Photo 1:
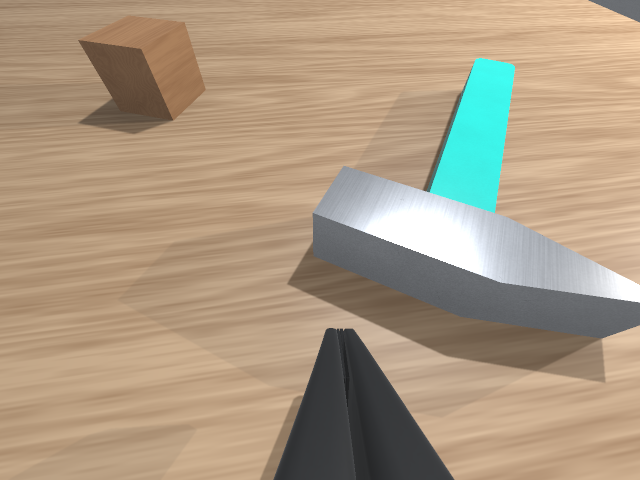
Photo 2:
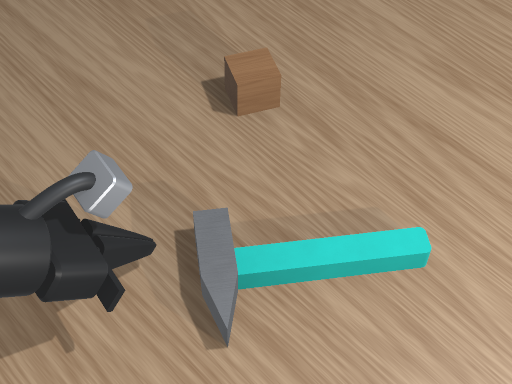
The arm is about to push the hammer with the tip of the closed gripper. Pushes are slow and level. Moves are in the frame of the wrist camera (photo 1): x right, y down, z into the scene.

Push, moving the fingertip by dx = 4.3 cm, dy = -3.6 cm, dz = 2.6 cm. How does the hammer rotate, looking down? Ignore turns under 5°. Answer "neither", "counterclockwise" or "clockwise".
neither

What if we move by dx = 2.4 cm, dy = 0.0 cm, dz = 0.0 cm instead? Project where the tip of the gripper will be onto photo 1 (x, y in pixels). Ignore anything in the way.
(414, 343)

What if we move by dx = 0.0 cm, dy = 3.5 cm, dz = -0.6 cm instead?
(340, 470)
